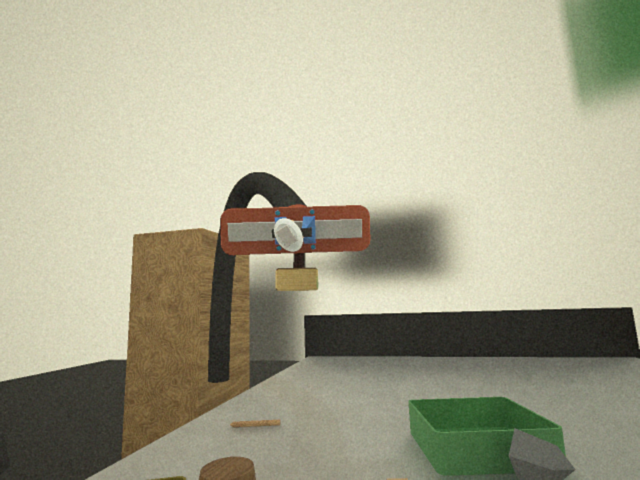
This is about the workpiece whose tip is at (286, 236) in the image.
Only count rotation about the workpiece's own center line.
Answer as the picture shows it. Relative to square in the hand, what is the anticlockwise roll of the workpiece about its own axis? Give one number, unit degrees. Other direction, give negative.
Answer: 30

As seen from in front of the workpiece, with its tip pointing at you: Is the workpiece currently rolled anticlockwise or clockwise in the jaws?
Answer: anticlockwise
